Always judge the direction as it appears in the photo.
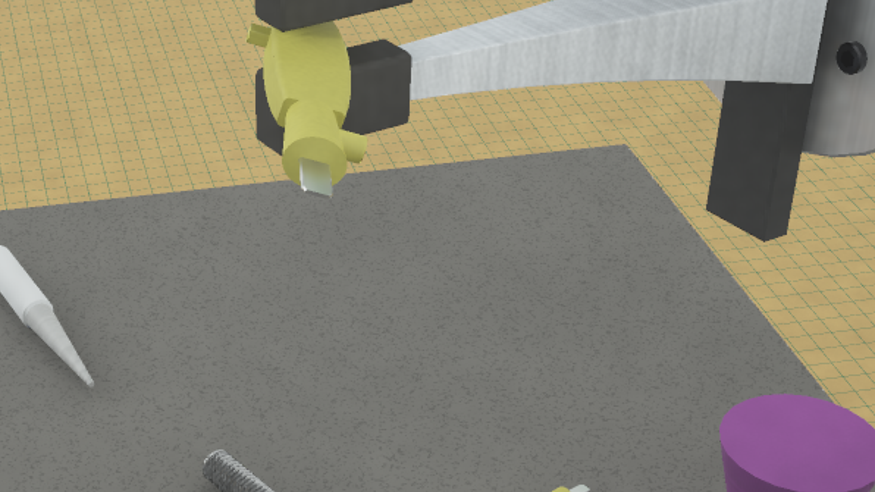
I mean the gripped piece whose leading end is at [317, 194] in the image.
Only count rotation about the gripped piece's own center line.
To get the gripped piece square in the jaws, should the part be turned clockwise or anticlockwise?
anticlockwise

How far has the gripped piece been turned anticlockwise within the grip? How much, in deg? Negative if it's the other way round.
-18
